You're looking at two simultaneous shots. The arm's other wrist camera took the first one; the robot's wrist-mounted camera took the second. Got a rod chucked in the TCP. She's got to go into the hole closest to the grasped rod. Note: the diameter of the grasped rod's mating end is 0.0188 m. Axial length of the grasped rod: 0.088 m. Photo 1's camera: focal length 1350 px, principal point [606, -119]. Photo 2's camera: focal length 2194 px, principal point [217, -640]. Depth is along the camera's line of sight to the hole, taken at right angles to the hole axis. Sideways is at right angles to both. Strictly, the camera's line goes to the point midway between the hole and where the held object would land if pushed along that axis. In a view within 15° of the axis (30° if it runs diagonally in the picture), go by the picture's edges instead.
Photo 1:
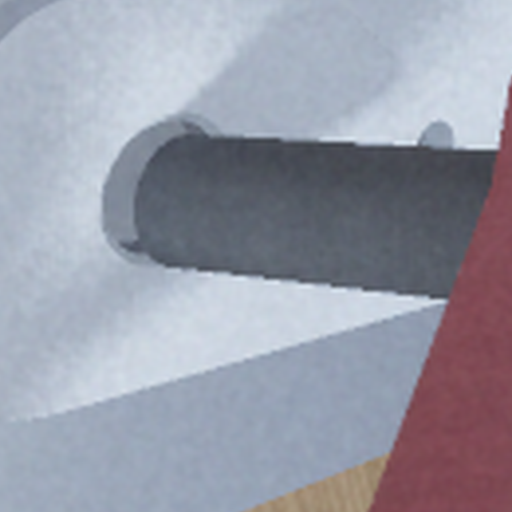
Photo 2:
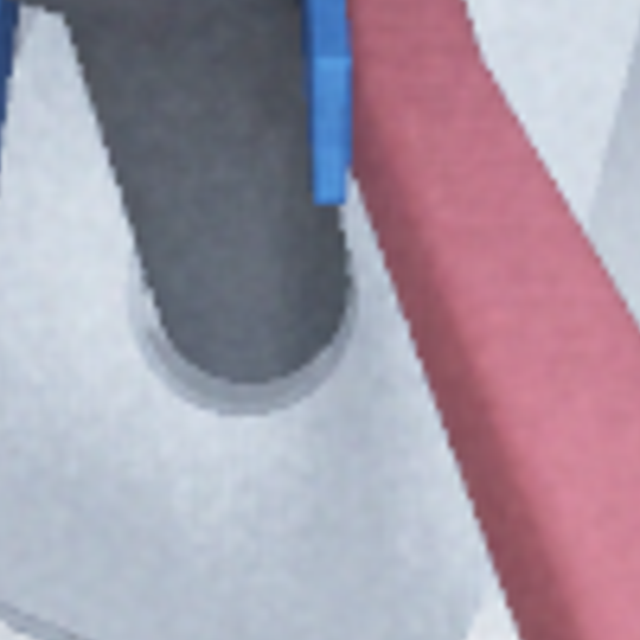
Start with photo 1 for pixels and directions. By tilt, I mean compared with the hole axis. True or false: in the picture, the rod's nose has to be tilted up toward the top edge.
True
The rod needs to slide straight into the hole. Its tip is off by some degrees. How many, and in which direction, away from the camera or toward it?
2.7 degrees, toward the camera.
